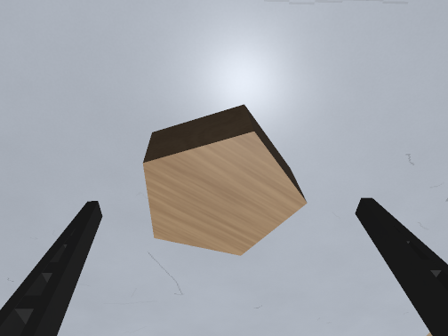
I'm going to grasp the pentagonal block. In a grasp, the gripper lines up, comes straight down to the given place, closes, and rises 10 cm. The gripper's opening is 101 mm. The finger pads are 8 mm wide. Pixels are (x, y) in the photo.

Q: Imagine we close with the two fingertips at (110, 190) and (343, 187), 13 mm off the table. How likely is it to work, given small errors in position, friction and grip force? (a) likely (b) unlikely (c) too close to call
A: a
